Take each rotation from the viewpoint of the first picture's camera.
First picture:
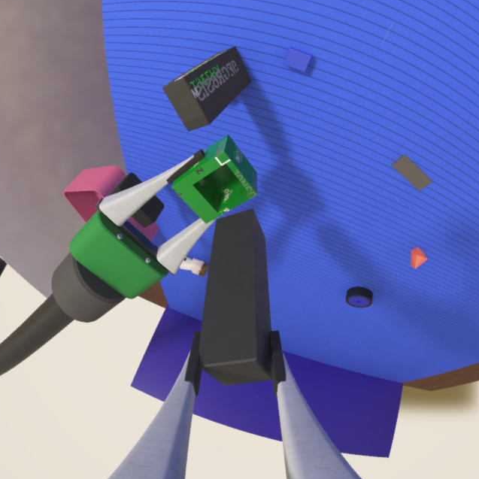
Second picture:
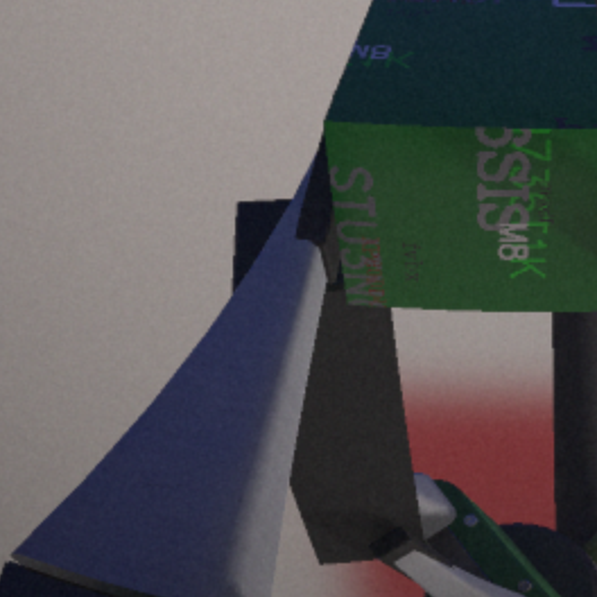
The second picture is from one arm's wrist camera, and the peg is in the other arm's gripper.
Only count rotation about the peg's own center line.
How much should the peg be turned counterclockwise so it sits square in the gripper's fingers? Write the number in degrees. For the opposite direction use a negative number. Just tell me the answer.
-19.5
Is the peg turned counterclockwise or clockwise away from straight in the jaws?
Counterclockwise
